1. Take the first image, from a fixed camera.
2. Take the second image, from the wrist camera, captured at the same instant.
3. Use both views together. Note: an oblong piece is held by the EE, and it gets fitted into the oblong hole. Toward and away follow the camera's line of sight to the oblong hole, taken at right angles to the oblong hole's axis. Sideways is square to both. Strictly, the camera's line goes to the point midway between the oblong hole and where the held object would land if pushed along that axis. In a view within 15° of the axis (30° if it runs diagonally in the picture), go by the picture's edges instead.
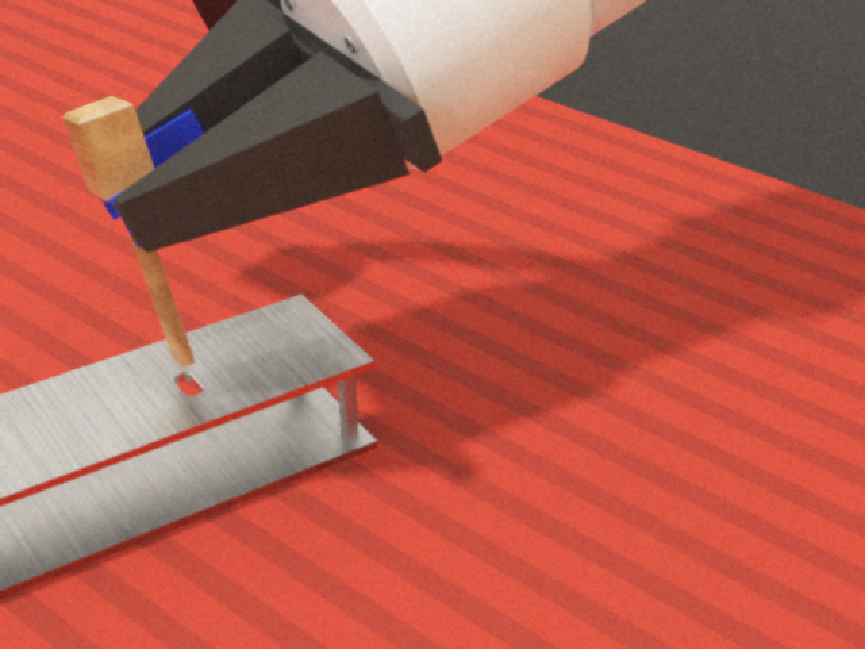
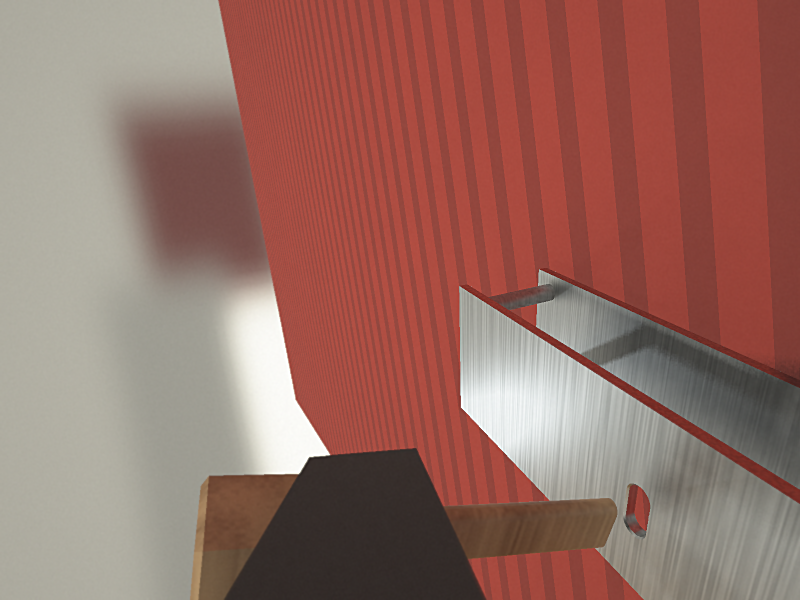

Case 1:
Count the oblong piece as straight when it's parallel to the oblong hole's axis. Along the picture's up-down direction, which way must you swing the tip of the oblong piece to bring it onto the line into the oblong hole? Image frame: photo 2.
Upward
